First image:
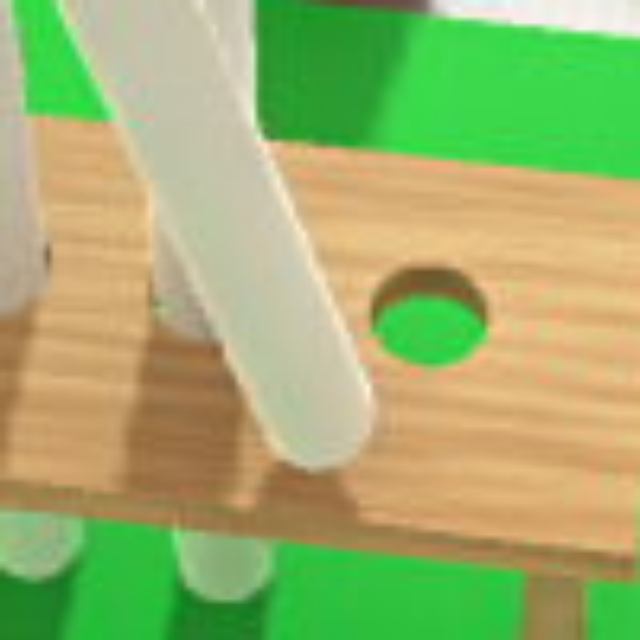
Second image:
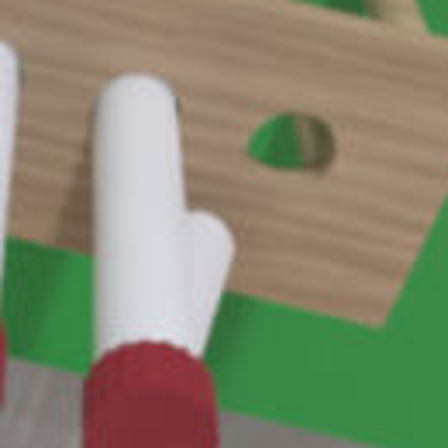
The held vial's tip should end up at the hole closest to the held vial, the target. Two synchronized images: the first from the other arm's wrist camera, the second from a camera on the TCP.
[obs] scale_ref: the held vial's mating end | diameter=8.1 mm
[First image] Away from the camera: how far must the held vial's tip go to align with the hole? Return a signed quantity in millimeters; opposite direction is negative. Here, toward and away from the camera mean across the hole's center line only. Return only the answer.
10.6
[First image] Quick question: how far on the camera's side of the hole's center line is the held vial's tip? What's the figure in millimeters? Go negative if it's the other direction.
10.6
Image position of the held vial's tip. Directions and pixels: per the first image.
[322, 424]
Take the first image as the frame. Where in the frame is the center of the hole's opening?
[429, 315]
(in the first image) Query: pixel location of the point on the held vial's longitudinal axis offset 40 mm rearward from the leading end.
[178, 106]
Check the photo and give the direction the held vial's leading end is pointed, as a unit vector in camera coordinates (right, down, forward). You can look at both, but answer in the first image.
[0.24, 0.59, 0.77]
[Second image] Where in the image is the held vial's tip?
[195, 242]
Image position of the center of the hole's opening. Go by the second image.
[291, 151]
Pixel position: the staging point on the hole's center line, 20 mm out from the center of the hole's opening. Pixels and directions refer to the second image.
[312, 253]
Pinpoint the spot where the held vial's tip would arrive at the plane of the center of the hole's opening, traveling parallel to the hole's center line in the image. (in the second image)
[194, 230]
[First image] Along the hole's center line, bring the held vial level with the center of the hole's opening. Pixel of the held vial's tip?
[323, 441]
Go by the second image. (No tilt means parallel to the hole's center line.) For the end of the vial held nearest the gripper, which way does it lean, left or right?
left
